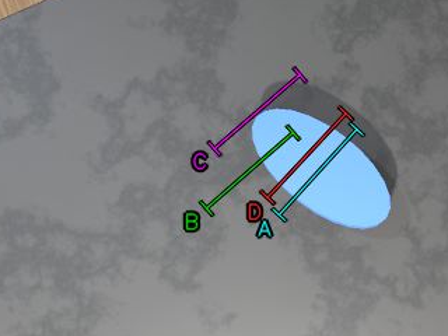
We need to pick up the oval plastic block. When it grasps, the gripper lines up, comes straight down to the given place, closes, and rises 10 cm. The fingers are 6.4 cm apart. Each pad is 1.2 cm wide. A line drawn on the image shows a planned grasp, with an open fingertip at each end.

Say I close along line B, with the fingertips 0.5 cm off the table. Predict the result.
A finger hits the oval plastic block on the way in.
